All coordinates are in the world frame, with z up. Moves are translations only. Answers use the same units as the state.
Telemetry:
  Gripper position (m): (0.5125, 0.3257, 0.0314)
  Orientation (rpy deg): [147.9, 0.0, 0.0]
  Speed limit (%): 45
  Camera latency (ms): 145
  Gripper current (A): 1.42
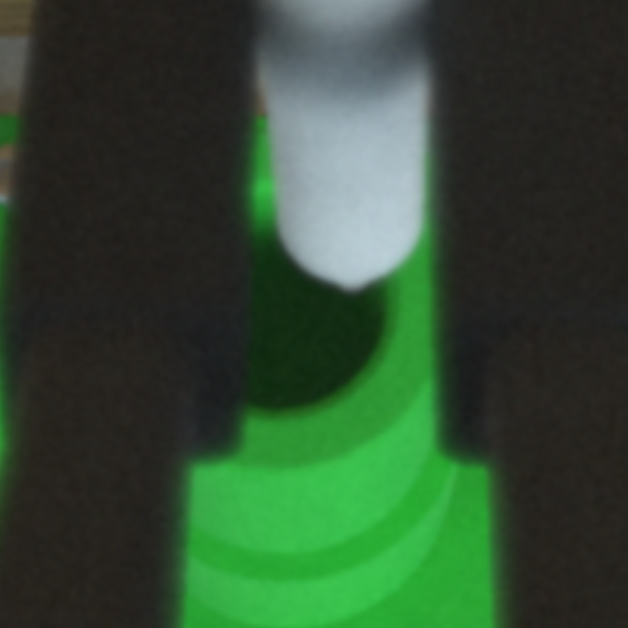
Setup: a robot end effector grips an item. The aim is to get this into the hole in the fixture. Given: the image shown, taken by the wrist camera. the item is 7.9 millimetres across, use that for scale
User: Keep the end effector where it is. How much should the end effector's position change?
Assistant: (0.0000, 0.0000, 0.0000)

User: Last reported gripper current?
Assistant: 1.42 A
